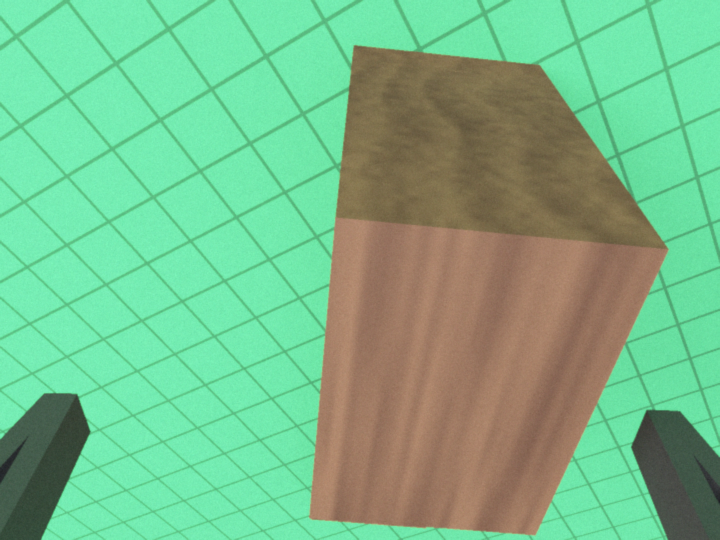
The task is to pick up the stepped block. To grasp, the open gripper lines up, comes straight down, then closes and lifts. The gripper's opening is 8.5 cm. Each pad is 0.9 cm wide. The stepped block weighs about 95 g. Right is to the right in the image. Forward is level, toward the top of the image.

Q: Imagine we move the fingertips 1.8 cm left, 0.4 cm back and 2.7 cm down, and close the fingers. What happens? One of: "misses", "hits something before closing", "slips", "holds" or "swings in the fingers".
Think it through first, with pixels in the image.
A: Open fingertips: (50, 316) and (489, 328)
Their height above the table: 2.9 cm
Way in: a finger hits the stepped block at (519, 500).
Answer: hits something before closing

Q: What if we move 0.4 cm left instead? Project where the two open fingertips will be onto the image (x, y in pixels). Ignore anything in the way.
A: (58, 412) and (612, 428)

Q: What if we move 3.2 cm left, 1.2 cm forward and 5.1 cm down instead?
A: (12, 187) and (416, 197)
